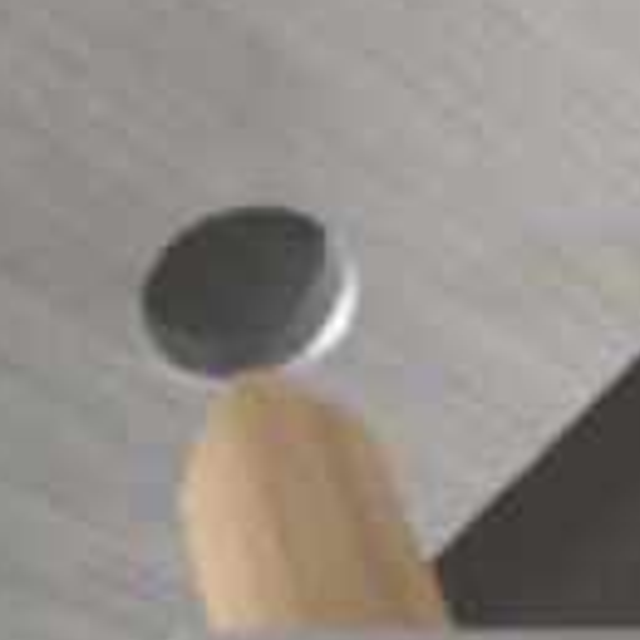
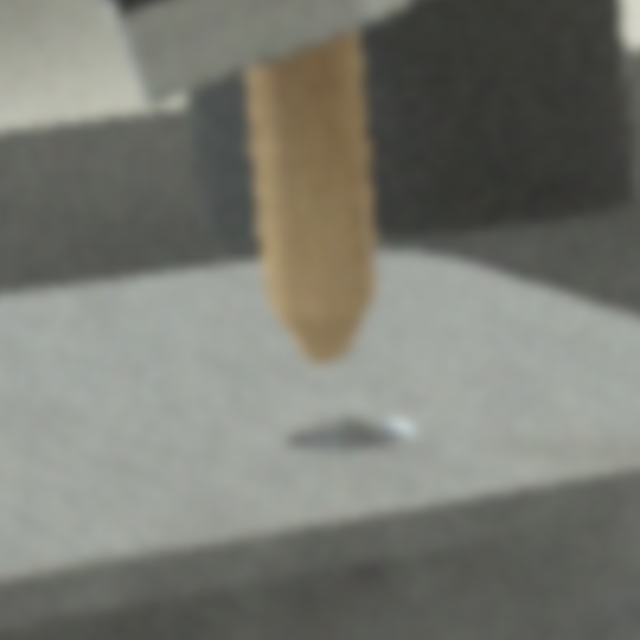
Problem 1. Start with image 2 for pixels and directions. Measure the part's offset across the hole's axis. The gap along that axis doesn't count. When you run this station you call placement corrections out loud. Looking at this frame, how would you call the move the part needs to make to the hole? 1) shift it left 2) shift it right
2
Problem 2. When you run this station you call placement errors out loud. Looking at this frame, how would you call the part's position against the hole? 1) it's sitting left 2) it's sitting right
1
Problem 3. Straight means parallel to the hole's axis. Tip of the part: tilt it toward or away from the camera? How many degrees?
Toward, 6°
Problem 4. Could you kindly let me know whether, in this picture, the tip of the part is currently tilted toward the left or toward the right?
The tip is tilted toward the right.
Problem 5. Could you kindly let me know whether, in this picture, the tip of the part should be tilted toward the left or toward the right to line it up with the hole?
The tip should be tilted toward the left.
